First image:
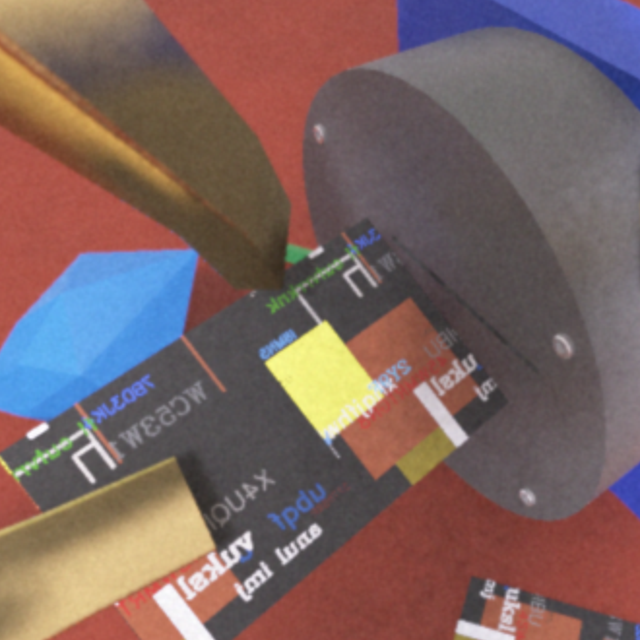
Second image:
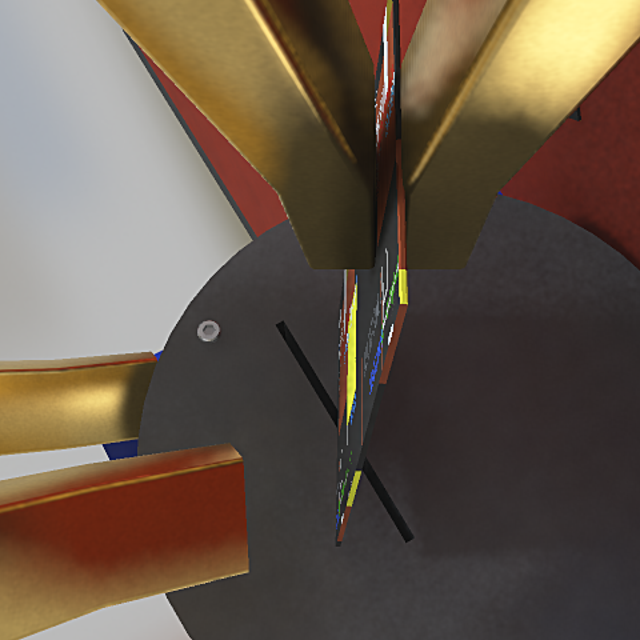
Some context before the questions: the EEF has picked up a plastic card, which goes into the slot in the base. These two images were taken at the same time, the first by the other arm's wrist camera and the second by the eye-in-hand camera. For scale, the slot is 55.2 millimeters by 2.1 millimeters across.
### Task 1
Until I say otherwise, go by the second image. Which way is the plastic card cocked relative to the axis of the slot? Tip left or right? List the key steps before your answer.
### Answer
Tip at (339, 416)
50 mm back along its center line: (366, 280)
If it were straight, that would be at (340, 315)
The difference has a component of 25.5 px right
At about 6.47 px/mm, that's 25.5 / 6.47 = 3.9 mm
Its back end leans asin(3.9 / 50) = 4° that way, so its tip points left
Final answer: left
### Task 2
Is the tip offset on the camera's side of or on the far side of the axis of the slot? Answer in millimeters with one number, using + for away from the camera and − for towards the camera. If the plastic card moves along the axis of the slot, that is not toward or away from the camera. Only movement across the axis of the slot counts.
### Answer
0.0
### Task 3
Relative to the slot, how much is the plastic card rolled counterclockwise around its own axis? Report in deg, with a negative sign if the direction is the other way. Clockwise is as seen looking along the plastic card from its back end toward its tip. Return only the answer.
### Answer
-31
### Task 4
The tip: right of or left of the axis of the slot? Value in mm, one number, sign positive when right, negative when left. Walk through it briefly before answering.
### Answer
Tip at (339, 416), slot at (341, 426)
Gap along the axis ≈ 6.4 mm
Pushed straight in, it lands at (339, 426)
Its miss has a component of 2.1 px left
Scale that way ≈ 4.75 px/mm
Offset = 2.1 / 4.75 = 0.4 mm
Final answer: -0.4
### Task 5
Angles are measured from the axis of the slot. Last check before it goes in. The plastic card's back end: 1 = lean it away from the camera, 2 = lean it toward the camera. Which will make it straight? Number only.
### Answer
2
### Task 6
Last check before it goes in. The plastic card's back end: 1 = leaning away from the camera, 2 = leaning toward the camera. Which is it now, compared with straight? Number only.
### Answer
1
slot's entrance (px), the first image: (458, 298)
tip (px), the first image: (438, 310)
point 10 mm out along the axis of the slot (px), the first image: (424, 317)
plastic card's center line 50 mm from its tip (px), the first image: (254, 446)
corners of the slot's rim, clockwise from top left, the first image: (392, 234), (537, 368), (536, 374), (393, 241)
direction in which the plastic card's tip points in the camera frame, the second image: [-0.13, 0.52, 0.85]
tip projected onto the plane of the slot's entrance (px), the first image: (459, 298)
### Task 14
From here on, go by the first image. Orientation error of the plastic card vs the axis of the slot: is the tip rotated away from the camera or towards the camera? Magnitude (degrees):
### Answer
towards, 4 degrees
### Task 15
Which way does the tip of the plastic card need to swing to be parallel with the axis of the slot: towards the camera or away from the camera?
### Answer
away
